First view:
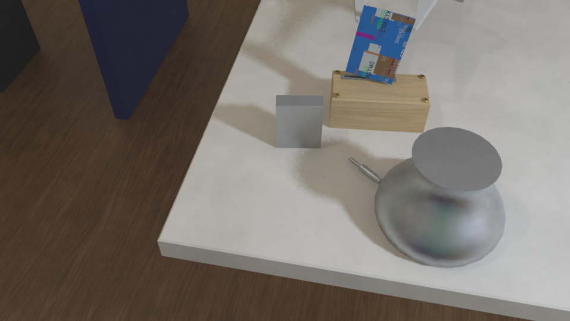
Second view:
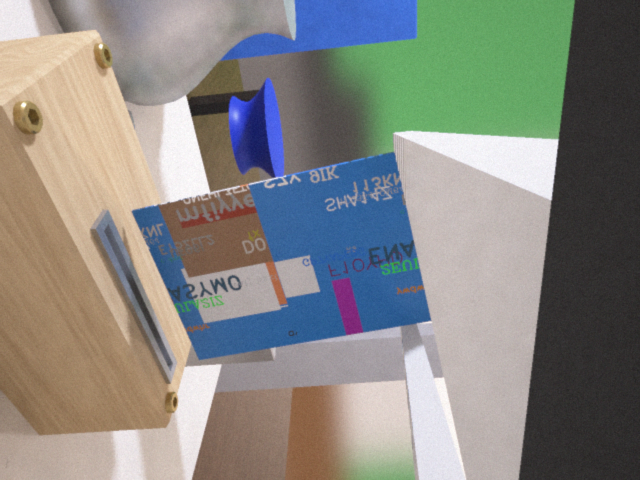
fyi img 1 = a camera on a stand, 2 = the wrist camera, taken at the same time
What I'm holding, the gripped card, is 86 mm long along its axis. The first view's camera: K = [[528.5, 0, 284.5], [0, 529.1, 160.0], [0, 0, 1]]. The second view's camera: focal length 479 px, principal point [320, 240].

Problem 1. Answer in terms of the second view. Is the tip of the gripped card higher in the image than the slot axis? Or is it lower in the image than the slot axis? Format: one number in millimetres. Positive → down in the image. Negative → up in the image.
-3.9

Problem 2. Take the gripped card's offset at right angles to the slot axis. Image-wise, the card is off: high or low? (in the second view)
High

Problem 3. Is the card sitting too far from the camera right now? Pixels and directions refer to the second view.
Yes

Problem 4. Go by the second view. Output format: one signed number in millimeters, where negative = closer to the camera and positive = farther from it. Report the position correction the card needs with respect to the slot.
-6.4

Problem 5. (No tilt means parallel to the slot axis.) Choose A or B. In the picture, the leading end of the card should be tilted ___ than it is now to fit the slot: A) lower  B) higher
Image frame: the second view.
B

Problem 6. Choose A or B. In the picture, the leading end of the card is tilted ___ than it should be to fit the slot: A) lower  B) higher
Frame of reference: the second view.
A

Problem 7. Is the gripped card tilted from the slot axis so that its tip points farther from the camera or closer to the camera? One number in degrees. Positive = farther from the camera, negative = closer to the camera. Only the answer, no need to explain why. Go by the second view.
5

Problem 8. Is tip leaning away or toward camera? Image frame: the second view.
away

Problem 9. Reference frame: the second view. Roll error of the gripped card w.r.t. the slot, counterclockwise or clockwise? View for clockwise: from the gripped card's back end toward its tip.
clockwise

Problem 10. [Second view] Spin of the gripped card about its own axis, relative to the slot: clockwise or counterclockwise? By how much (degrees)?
11° clockwise
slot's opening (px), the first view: [368, 77]
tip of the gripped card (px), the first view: [368, 77]
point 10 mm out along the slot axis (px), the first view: [370, 70]
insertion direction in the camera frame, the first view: [0.00, 0.68, 0.73]
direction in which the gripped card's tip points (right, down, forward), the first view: [-0.14, 0.66, 0.73]
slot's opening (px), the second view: [143, 306]
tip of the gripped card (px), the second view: [167, 290]
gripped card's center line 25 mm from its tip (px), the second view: [246, 275]
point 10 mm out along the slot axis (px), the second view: [176, 303]
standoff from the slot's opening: 5.0 mm
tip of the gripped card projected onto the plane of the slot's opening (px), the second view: [151, 292]
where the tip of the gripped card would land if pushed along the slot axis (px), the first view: [367, 81]
